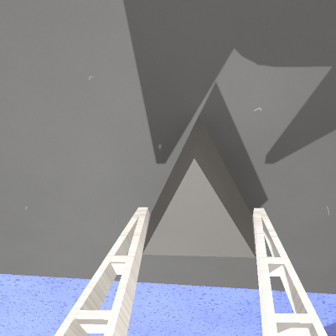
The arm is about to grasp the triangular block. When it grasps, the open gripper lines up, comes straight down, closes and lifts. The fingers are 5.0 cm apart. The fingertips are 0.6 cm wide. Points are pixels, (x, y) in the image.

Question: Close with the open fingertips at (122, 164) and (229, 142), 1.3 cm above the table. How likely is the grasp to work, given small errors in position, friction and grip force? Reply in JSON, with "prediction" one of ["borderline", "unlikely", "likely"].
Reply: {"prediction": "borderline"}
